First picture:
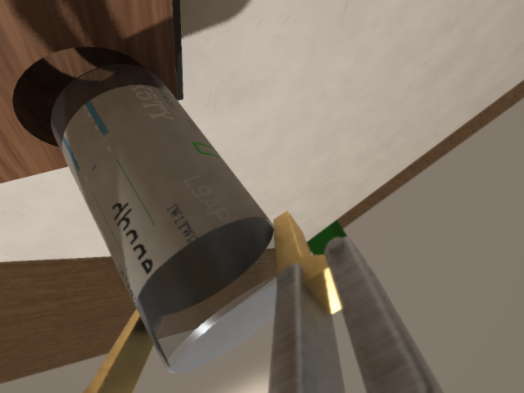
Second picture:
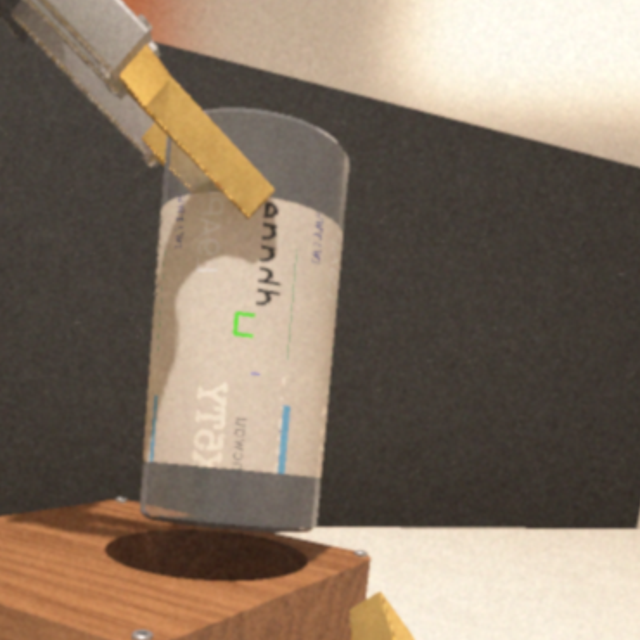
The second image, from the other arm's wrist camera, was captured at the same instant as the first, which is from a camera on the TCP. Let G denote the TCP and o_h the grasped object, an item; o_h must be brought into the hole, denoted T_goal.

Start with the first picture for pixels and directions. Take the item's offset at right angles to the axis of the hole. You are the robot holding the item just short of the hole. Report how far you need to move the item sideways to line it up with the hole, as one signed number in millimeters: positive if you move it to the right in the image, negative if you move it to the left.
-9.5 mm
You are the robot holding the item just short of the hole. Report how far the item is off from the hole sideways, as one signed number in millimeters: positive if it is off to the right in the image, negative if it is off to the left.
+9.5 mm
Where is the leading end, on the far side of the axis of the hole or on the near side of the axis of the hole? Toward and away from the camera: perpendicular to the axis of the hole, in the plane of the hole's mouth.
far side
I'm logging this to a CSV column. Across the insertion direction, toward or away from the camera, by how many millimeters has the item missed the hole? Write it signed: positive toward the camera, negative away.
-1.8
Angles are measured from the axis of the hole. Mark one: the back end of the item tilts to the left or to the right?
right
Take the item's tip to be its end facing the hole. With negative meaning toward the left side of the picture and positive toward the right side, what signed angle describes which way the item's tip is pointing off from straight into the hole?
-8°
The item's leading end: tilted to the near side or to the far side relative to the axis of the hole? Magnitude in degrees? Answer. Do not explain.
4° to the far side
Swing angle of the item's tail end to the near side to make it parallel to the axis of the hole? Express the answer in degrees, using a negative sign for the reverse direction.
-4
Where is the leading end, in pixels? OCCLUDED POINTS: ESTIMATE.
[115, 115]
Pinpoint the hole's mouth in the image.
[92, 105]
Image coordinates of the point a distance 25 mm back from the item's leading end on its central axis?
[133, 143]
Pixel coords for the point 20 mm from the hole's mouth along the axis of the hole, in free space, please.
[101, 130]
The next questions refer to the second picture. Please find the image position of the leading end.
[228, 524]
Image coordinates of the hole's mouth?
[208, 552]
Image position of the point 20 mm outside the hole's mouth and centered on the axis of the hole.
[212, 498]
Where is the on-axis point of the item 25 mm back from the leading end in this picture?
[234, 456]
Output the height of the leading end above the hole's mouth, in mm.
9.7
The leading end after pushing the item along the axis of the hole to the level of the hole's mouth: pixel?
[227, 549]
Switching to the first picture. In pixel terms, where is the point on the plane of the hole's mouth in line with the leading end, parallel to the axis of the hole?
[110, 103]
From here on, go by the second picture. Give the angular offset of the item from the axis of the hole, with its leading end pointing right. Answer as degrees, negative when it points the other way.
-1
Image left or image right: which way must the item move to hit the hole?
Image left
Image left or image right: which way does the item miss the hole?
Image right
